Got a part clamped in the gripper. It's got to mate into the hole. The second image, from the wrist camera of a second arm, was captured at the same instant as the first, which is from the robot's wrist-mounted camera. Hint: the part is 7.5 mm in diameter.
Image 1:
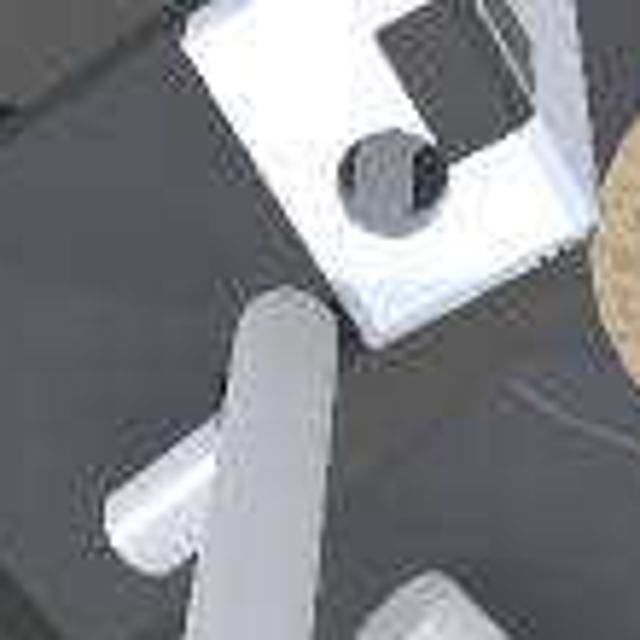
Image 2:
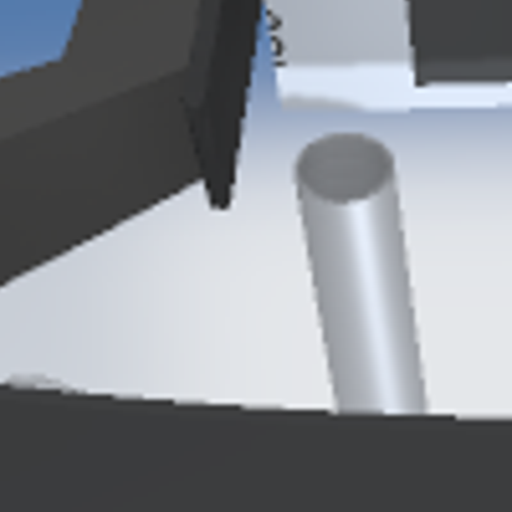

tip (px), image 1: [288, 336]
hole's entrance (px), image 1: [393, 184]
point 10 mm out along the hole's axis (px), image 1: [390, 235]
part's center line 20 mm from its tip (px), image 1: [272, 454]
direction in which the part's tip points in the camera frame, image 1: [0.00, -0.50, 0.86]
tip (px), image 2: [344, 167]
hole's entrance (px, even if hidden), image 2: [431, 50]
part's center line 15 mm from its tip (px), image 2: [363, 294]
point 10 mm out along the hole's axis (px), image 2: [440, 137]
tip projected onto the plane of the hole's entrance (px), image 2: [343, 166]
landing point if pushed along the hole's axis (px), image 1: [288, 335]
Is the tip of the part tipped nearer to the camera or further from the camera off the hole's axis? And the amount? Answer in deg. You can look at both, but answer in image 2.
0°
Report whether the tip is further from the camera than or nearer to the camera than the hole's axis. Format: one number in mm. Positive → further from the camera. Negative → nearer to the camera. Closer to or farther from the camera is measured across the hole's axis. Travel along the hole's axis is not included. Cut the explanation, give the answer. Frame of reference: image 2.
-12
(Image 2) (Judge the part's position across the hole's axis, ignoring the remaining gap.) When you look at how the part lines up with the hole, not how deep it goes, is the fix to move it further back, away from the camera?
Yes
